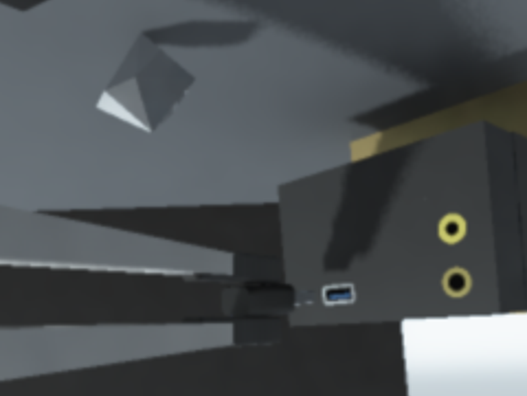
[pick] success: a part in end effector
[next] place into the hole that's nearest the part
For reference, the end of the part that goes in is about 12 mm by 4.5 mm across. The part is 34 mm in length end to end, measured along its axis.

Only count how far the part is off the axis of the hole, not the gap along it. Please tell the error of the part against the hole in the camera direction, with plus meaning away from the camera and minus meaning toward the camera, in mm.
+7 mm
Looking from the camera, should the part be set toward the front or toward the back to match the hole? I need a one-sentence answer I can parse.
It should be set toward the front.
